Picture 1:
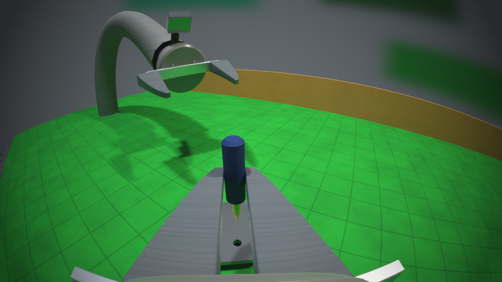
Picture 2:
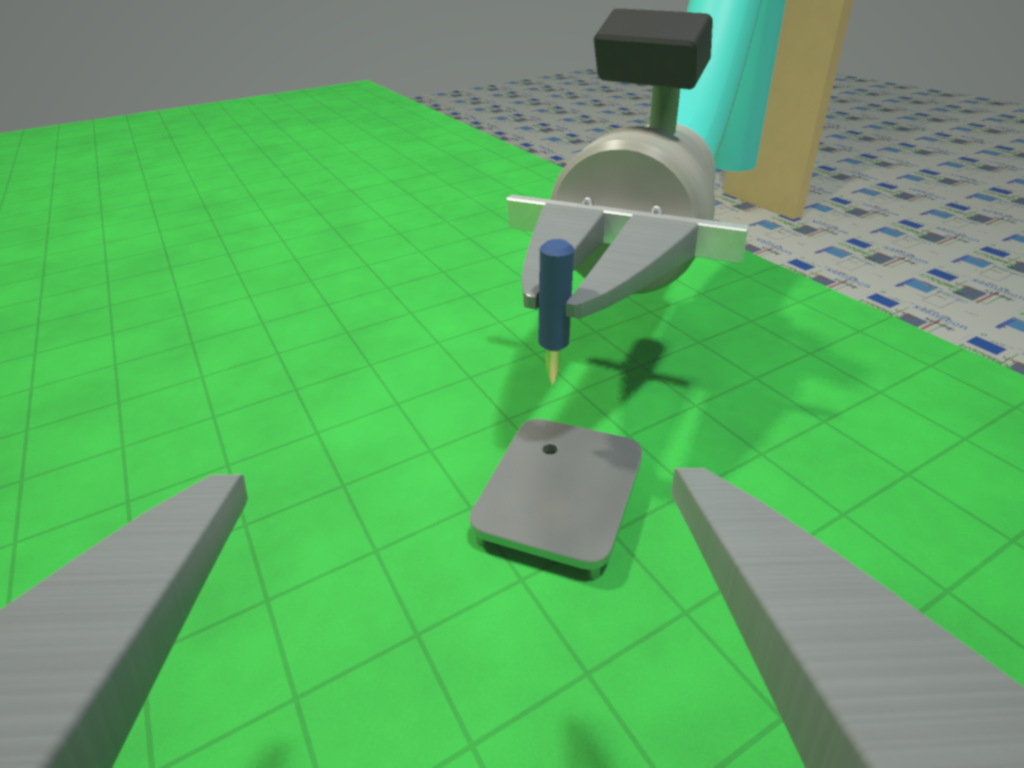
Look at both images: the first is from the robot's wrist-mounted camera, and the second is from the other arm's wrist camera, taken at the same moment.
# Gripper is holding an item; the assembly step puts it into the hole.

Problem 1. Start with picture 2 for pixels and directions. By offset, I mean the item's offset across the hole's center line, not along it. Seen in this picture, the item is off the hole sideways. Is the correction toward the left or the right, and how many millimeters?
Toward the left, 1 mm
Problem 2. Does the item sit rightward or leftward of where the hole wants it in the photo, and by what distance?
Rightward, 1 mm
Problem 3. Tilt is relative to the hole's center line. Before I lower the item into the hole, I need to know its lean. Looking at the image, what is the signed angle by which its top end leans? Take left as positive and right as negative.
-2°
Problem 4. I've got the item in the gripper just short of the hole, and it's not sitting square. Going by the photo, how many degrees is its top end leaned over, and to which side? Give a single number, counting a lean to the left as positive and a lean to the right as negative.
-2°
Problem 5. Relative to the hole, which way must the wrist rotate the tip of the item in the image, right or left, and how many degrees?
Right, 2 degrees
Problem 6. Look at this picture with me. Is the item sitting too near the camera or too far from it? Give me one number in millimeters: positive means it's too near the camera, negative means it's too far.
-3 mm
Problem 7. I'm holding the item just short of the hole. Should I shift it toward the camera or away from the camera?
I should shift it toward the camera.
